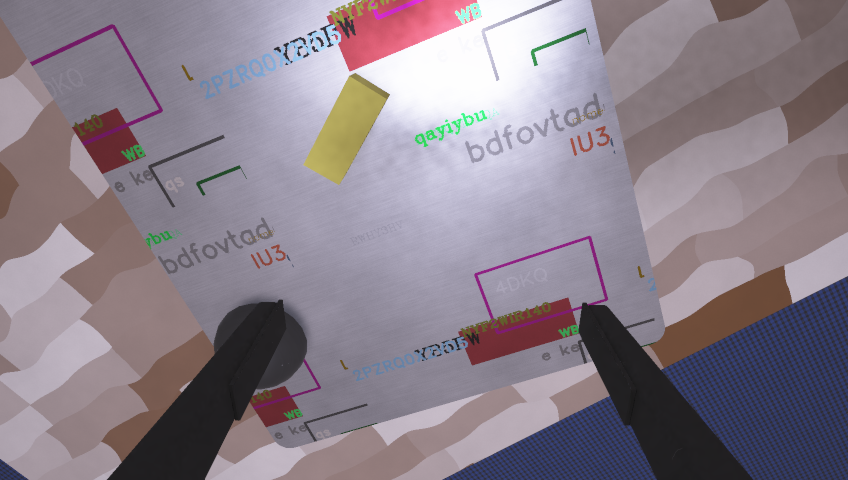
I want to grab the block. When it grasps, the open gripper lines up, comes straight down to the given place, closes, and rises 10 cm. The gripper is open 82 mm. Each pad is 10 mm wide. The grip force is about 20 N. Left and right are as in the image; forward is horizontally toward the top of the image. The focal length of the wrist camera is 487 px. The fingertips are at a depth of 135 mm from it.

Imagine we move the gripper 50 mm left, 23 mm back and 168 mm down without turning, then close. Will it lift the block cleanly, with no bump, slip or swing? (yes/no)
no

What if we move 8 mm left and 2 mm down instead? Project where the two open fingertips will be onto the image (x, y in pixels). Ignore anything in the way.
(258, 310) and (549, 313)

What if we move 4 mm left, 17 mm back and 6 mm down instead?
(283, 353) and (553, 355)

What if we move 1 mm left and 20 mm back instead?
(290, 373) and (569, 376)

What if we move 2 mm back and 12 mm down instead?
(296, 298) and (568, 301)

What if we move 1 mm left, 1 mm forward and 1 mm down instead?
(280, 310) and (575, 313)

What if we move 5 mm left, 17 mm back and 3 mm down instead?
(277, 357) and (552, 359)

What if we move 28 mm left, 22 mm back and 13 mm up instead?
(178, 407) and (478, 411)

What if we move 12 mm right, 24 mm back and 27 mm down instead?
(347, 334) and (583, 336)
